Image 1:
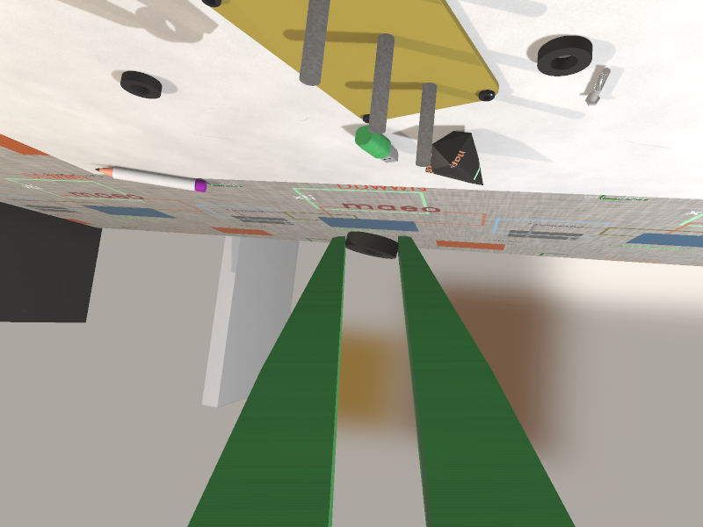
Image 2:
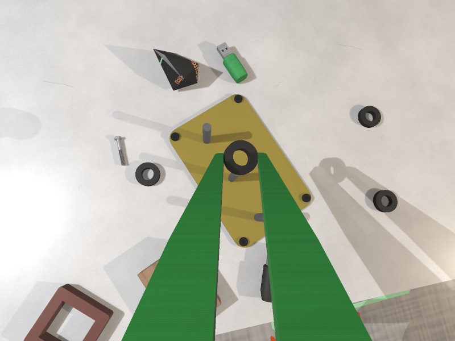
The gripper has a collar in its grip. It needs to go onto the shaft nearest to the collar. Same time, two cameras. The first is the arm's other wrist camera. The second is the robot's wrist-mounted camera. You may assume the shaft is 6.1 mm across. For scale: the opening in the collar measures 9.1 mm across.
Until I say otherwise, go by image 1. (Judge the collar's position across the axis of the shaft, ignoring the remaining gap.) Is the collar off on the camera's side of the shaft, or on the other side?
the other side

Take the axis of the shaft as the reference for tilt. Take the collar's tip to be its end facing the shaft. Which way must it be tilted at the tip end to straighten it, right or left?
left

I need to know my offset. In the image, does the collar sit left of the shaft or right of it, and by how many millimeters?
Right of it, 3 mm

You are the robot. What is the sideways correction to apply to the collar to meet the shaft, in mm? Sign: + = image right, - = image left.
-3 mm

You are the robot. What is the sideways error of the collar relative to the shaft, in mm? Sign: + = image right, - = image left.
+3 mm
